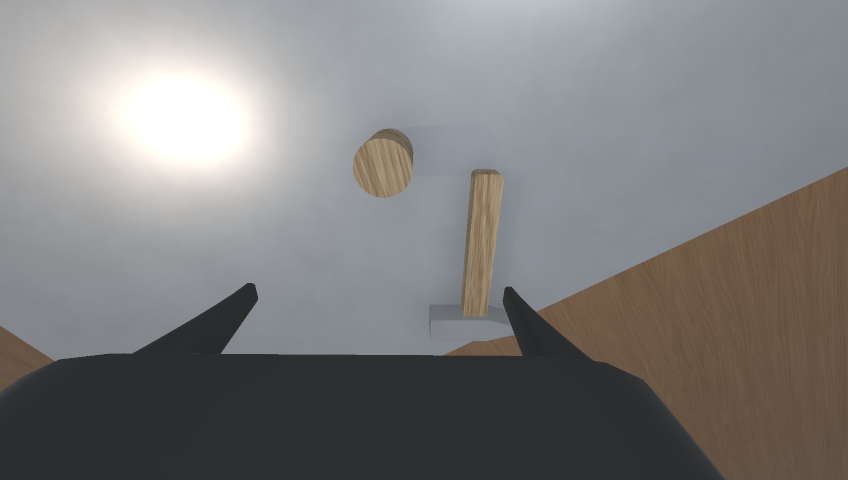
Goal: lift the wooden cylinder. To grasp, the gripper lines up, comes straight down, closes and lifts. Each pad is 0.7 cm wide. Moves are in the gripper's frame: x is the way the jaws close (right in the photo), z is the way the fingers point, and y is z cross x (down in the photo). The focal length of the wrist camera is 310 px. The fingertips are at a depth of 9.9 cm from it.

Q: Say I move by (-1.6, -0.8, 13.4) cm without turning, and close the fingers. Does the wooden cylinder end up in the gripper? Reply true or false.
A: false

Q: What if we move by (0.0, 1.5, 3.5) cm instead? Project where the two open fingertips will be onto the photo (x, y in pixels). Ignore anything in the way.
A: (301, 274) and (478, 277)

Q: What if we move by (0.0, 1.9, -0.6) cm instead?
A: (259, 351) and (500, 353)

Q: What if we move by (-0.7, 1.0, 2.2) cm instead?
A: (269, 280) and (469, 282)

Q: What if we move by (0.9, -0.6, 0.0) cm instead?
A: (281, 275) and (533, 279)
